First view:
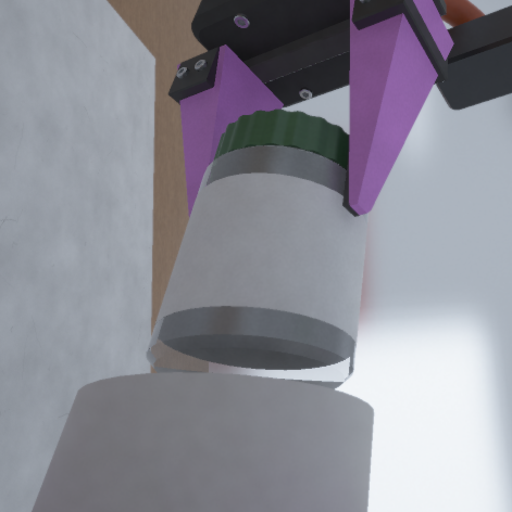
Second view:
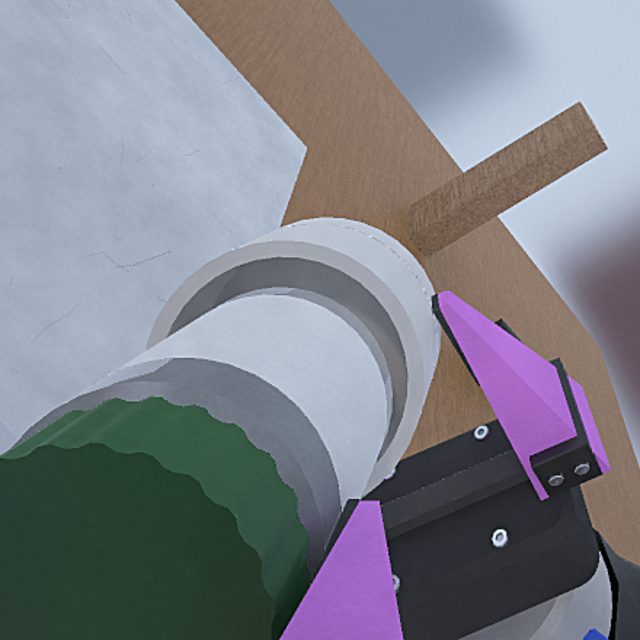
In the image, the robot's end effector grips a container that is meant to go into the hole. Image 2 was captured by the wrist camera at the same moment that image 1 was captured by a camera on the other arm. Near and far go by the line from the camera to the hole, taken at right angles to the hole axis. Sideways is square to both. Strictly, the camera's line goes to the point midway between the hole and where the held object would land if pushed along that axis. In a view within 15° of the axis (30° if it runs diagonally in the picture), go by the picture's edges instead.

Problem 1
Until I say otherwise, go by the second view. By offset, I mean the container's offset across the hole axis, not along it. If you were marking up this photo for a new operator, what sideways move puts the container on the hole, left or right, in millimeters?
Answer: Left, 2.6 mm

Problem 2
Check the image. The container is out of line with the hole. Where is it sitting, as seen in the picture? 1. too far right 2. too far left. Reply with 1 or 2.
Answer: 1
